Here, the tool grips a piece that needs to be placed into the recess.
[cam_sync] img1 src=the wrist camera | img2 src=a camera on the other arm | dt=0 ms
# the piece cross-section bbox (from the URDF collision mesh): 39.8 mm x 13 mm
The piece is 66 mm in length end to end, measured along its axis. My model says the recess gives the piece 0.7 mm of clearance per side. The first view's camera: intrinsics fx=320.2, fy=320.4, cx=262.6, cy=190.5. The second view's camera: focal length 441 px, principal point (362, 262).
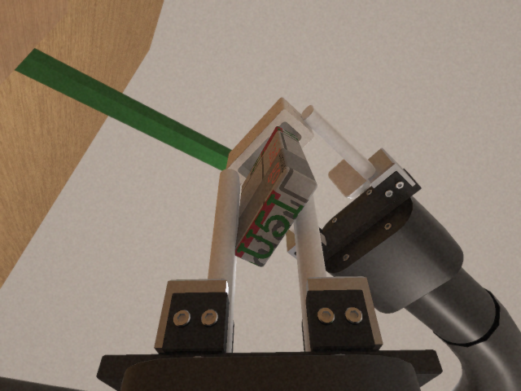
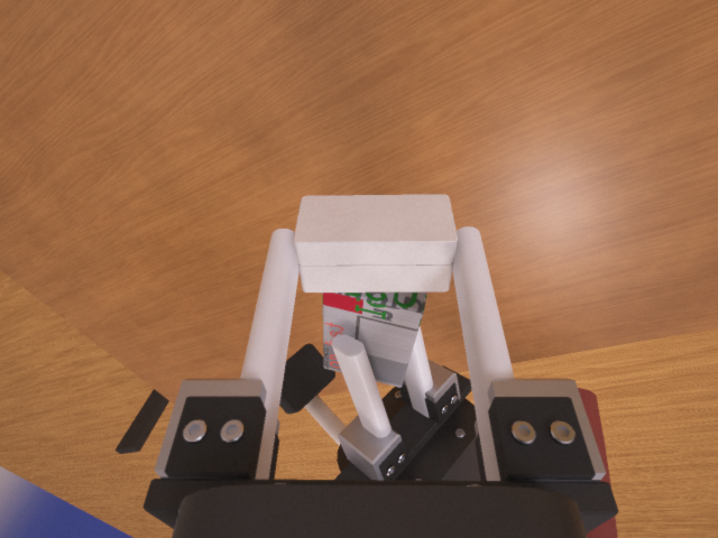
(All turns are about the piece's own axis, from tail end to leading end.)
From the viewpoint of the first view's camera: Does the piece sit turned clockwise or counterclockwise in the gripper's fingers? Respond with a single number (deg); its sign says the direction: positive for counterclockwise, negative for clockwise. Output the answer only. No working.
-30
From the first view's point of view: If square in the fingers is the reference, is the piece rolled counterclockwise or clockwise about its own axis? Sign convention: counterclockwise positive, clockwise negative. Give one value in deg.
-30
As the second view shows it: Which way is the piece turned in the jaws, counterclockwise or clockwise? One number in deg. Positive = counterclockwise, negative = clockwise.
+30
